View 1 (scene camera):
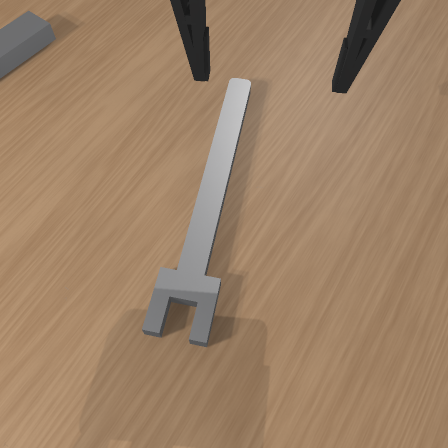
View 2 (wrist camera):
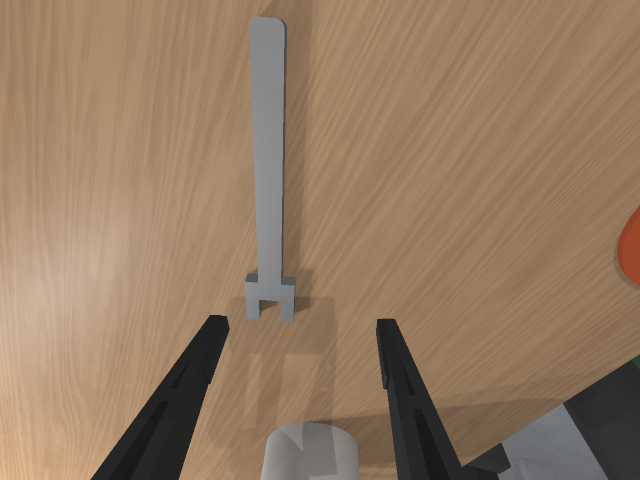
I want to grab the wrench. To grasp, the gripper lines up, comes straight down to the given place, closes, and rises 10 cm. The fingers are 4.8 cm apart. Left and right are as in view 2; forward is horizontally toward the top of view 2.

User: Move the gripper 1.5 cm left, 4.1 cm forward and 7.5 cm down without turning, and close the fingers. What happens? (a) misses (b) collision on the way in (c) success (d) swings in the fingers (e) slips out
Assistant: a

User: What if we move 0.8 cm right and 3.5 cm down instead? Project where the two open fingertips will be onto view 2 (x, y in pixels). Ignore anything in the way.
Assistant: [269, 259] and [386, 261]

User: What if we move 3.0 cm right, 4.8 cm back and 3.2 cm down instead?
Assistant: [322, 344] and [422, 346]
